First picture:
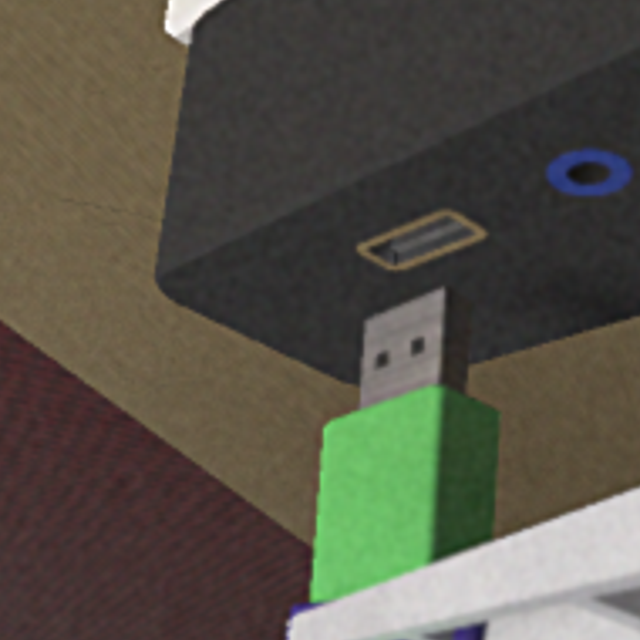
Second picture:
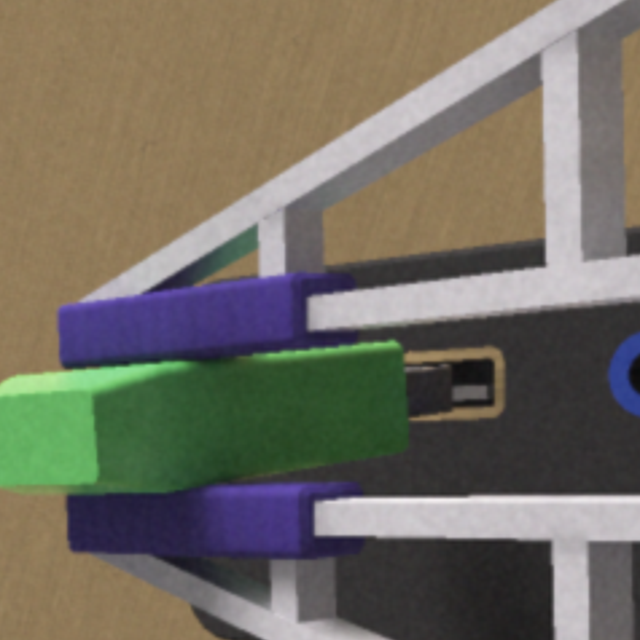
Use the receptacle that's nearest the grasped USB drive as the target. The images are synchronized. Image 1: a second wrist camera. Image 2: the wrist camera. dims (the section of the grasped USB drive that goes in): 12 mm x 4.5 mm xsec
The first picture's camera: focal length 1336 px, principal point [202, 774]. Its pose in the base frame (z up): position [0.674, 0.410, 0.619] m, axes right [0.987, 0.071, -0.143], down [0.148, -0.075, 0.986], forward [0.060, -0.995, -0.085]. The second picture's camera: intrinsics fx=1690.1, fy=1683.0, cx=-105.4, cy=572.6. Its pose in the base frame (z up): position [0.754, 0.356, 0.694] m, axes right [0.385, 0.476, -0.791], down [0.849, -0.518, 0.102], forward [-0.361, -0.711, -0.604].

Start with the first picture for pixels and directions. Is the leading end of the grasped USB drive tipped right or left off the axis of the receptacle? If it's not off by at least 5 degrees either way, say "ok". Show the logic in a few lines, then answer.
Leading end at [418, 309]
20 mm back along its center line: [405, 487]
If it were straight, that would be at [394, 487]
The difference has a component of 11.4 px right
At about 9.39 px/mm, that's 11.4 / 9.39 = 1.2 mm
Its tail end leans asin(1.2 / 20) = 3° that way, so its leading end points left
Final answer: ok
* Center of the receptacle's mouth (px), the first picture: [420, 241]
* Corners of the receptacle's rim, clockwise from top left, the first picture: [364, 249], [447, 214], [478, 233], [394, 266]
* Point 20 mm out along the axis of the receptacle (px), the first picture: [396, 417]
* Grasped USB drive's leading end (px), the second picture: [399, 392]
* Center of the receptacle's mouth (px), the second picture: [440, 385]
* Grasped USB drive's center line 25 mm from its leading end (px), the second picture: [239, 412]
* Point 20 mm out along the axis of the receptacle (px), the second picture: [313, 392]
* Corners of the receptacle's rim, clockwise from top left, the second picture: [388, 364], [494, 357], [495, 407], [389, 411]
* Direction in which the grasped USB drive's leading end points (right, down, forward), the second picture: [0.76, -0.14, 0.64]
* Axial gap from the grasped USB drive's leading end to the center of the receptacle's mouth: 7.8 mm
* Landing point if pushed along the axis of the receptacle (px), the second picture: [446, 389]
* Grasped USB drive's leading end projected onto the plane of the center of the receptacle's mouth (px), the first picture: [427, 241]

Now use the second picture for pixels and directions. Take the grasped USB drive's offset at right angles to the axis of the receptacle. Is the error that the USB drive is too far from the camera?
No

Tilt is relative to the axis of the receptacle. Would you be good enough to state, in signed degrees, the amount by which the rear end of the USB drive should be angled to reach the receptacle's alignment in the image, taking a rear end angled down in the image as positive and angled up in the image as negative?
-2°
